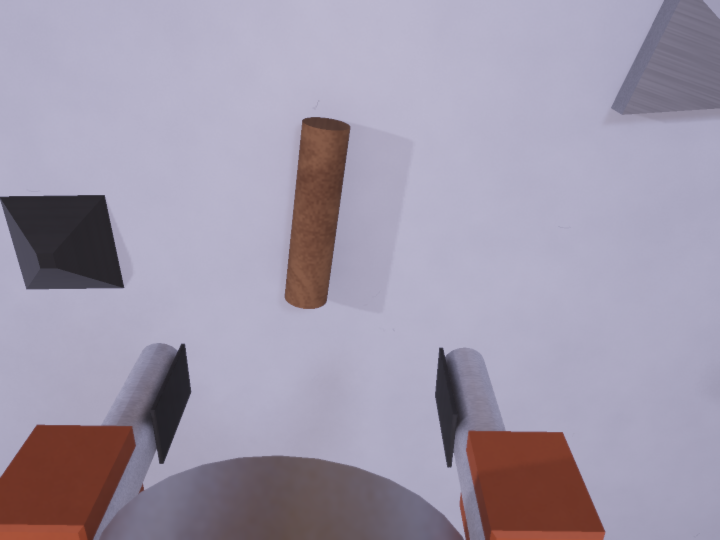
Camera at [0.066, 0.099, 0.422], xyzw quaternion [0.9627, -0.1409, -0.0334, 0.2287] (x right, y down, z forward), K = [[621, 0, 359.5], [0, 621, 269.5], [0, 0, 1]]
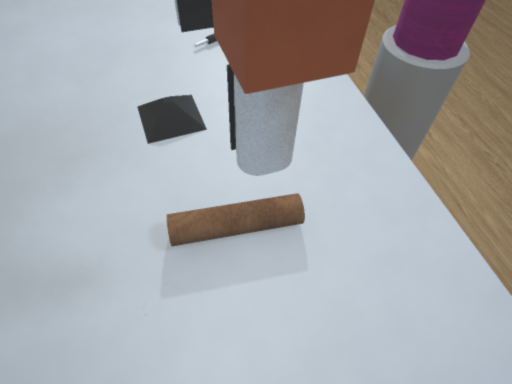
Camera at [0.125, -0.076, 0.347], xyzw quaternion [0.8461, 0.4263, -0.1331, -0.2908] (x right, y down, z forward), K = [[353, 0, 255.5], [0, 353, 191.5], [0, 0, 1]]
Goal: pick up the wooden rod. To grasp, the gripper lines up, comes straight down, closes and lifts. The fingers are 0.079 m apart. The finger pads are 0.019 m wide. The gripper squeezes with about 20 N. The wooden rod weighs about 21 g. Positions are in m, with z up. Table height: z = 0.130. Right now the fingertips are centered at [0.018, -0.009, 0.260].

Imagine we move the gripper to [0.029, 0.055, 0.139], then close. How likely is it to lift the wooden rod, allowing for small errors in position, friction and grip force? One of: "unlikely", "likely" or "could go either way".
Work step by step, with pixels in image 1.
Open fingertips: [218, 88] and [396, 91]
Their height above the table: 0.009 m
Way in: clear.
Between the pads: nothing. They close 0.003 m to the side of it.
Answer: unlikely

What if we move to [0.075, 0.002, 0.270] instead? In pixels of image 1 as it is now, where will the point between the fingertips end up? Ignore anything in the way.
[486, 313]

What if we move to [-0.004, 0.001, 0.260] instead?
[236, 359]
